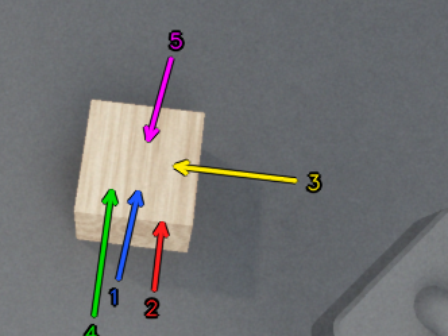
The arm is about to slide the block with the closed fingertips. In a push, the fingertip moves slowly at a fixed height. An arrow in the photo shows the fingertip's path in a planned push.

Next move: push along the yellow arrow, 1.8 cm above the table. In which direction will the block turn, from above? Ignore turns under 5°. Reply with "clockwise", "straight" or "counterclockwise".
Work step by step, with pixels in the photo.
The push goes from (295, 180) to (175, 166).
In the photo, it goes mostly left.
The center of mass is at (139, 176).
The push's line passes above the center of mass.
Pushing left, above the center of mass, turns it counterclockwise.
Answer: counterclockwise
